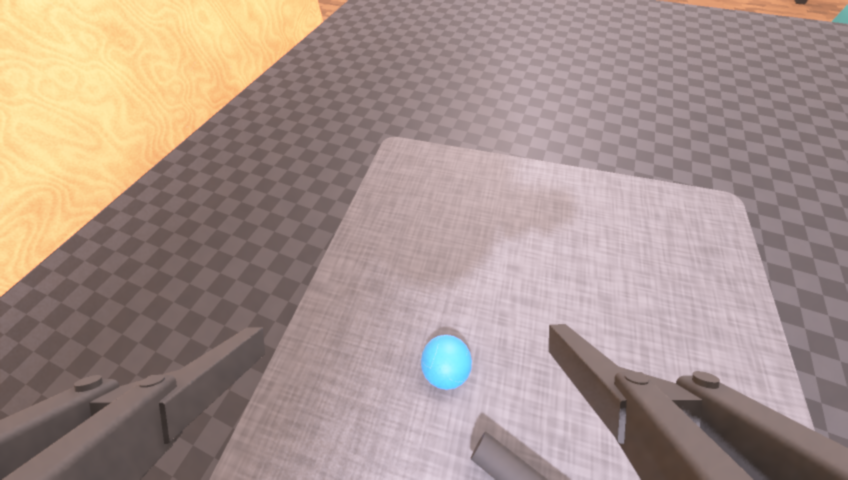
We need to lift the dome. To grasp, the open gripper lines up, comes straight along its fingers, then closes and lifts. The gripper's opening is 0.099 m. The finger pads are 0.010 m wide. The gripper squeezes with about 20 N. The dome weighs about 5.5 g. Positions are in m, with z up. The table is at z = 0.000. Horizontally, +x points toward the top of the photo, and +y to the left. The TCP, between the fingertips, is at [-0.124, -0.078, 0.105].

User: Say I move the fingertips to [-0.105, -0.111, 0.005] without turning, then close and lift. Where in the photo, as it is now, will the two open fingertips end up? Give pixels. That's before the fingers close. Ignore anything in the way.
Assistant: [392, 353] and [547, 352]

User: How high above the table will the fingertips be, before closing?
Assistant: 0.005 m

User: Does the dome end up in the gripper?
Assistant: Yes.
